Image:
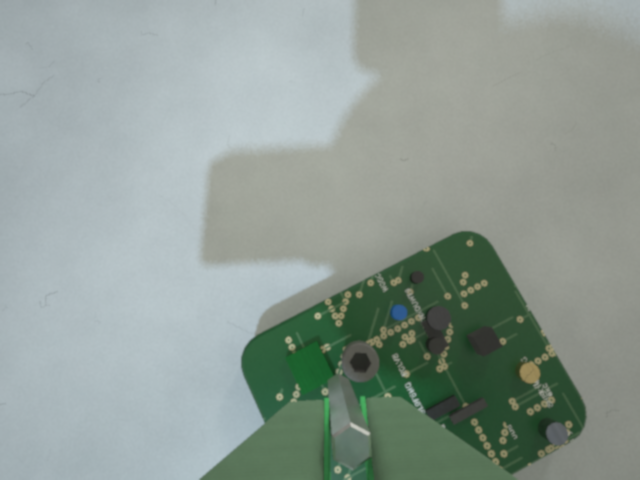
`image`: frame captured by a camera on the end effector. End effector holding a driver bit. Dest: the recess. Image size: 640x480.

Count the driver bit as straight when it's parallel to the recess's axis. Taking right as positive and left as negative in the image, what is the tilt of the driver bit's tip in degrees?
-3°
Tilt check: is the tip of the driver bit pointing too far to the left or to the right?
left
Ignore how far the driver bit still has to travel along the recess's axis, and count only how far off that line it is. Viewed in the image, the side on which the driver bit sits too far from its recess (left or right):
Left
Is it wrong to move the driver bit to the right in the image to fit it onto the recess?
No
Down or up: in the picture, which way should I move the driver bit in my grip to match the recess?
up
